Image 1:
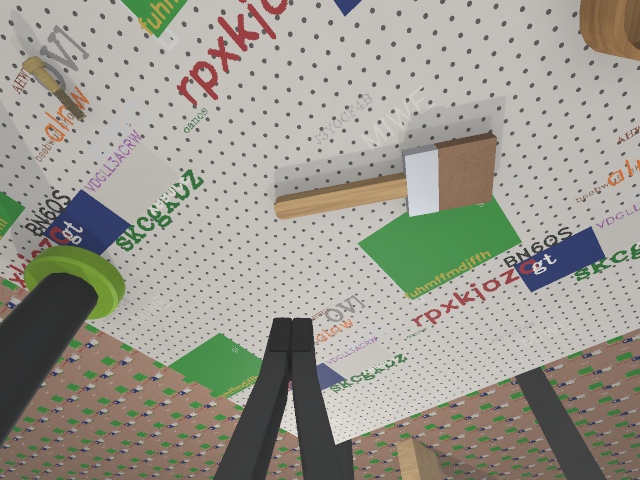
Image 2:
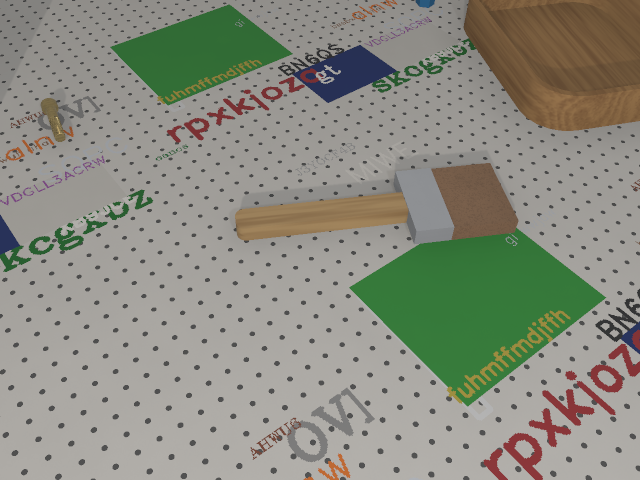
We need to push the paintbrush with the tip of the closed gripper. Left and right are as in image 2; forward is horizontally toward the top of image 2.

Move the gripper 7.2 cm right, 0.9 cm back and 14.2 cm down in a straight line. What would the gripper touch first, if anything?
Nothing
